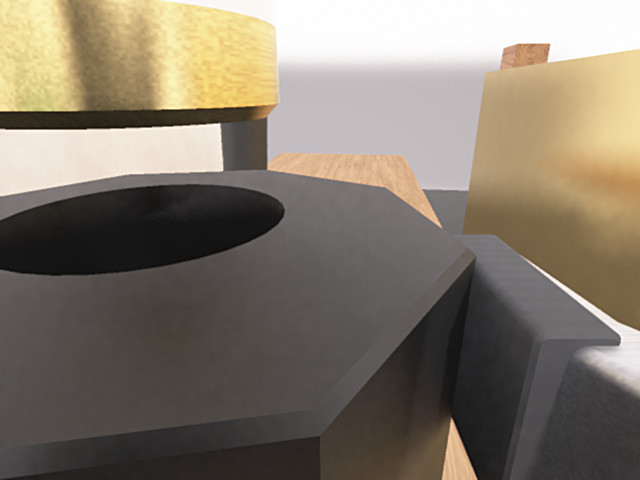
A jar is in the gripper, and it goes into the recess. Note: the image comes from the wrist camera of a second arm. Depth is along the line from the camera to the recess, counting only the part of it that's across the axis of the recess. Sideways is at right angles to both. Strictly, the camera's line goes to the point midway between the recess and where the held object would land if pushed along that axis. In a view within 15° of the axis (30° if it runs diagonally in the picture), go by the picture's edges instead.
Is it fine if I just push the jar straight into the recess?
Yes. It's lined up and straight, so slide it straight in.
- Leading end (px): (134, 117)
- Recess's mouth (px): (147, 214)
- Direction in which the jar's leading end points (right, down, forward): [0.00, 0.93, 0.36]
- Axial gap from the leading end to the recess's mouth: 15.5 mm
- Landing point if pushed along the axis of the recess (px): (150, 214)
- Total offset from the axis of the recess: 0.5 mm
